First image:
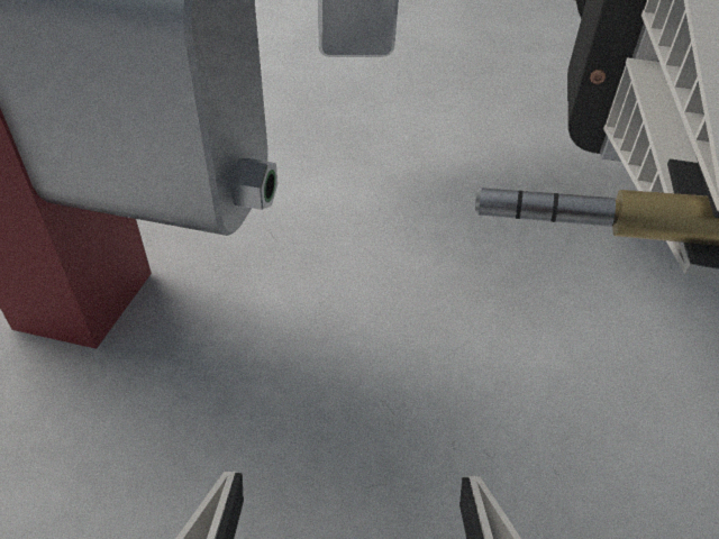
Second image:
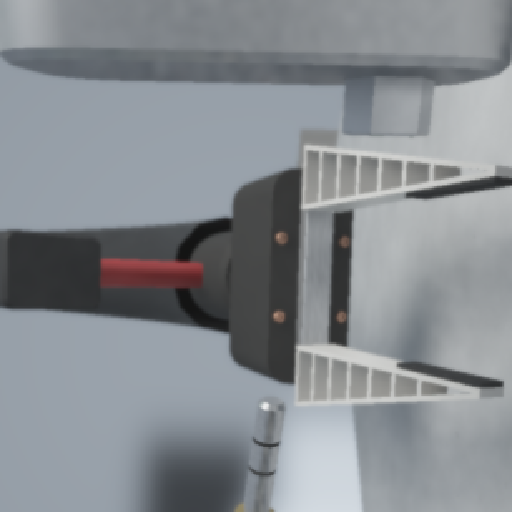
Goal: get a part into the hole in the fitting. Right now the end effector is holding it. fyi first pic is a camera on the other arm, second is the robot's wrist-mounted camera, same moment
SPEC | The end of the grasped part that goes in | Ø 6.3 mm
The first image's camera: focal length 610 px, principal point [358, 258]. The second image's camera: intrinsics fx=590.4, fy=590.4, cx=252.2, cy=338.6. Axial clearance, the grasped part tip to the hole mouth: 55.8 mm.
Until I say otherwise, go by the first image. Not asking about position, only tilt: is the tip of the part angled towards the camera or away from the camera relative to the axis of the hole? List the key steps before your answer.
Tip at [476, 201]
30 mm back along its center line: [617, 212]
If it were straight, that would be at [613, 223]
The difference has a component of 2.0 px towards the camera
At about 1.09 px/mm, that's 2.0 / 1.09 = 1.8 mm
Its back end leans asin(1.8 / 30) = 3° that way, so its tip points away from the camera
Answer: away

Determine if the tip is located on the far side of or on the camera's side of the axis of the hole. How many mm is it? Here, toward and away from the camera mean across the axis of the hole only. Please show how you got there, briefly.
The first image: tip at [476, 201], hole at [269, 186]
The second image: tip at [272, 400], hole at [385, 135]
Let g be the gap along the axis, d the offset away from the first image's camera, and s the offset downward in the first image
s ≈ -4.7 mm
In the first image it looks 46.0 mm out along the axis: 0.95 g + 0.32 d = 46.0
In the second image it looks -19.3 mm across the axis (right is positive): 0.75 d + 0.66 s = -19.3
Solving: g = 55.7 mm, d = -21.6 mm
Answer: 21.6 mm to the camera's side

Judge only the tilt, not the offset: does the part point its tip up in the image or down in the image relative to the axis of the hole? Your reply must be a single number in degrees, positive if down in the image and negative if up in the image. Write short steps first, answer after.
Tip at [476, 201]
30 mm back along its center line: [617, 212]
If it were straight, that would be at [613, 223]
The difference has a component of 11.0 px up in the image
At about 4.66 px/mm, that's 11.0 / 4.66 = 2.4 mm
Its back end leans asin(2.4 / 30) = 5° that way, so its tip points down in the image
Answer: 5
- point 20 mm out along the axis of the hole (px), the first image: [339, 197]
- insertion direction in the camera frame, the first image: [-0.97, -0.18, 0.16]
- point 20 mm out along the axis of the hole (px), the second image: [374, 254]
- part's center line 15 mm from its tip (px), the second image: [263, 459]
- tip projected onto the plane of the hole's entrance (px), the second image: [281, 133]
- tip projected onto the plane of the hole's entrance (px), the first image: [244, 163]
